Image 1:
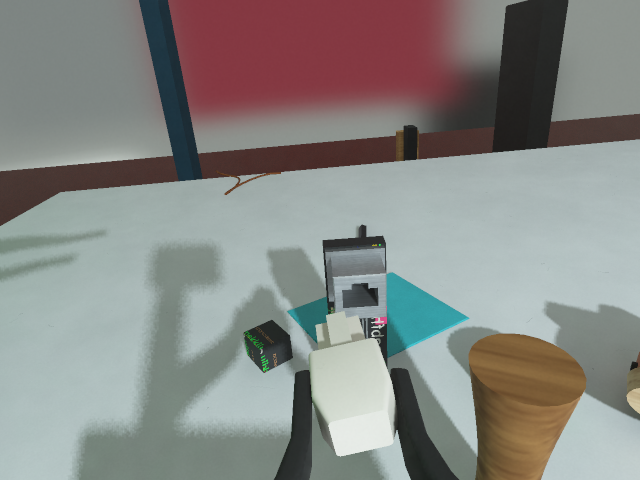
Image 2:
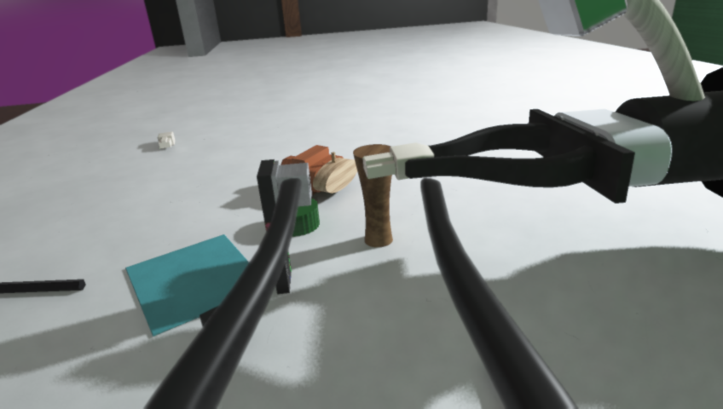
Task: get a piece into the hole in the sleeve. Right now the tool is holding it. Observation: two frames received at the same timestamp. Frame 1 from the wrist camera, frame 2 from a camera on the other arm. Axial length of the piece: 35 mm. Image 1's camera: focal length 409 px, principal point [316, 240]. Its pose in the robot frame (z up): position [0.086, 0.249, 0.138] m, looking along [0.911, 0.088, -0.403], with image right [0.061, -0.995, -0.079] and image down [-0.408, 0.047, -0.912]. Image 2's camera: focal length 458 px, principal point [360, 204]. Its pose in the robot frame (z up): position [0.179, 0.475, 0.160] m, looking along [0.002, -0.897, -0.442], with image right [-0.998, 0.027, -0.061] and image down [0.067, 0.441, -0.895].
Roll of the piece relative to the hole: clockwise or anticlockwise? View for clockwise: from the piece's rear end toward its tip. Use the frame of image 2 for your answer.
anticlockwise
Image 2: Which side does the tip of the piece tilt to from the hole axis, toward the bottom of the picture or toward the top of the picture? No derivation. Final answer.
down
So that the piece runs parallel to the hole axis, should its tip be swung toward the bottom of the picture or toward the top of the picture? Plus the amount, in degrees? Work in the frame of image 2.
4 degrees up
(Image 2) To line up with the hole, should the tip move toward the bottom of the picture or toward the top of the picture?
down
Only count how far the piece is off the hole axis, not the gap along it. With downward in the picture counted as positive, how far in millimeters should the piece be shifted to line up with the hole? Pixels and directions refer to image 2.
+5.4 mm
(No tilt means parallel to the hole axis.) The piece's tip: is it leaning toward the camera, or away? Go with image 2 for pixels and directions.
toward
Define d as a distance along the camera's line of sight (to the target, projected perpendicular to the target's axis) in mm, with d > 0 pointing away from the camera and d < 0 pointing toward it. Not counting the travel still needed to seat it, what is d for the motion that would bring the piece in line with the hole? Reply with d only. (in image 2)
11.4
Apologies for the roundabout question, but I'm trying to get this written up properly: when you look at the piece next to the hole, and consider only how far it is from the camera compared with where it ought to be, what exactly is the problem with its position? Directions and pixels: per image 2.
It's too close to the camera
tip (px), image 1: [339, 329]
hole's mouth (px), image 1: [360, 298]
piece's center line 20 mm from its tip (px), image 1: [349, 379]
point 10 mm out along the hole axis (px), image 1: [363, 314]
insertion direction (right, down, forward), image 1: [0.00, -0.40, 0.91]
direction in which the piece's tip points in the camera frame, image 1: [-0.07, -0.35, 0.93]
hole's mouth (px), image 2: [309, 183]
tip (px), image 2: [365, 168]
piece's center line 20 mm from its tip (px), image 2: [402, 161]
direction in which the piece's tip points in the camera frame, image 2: [-0.98, 0.17, -0.09]
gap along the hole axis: 30.0 mm
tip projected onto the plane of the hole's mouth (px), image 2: [307, 173]
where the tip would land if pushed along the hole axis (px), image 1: [334, 275]
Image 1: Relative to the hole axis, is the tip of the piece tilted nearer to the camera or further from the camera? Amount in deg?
3 degrees further
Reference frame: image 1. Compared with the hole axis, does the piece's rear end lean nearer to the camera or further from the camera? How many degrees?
3 degrees nearer
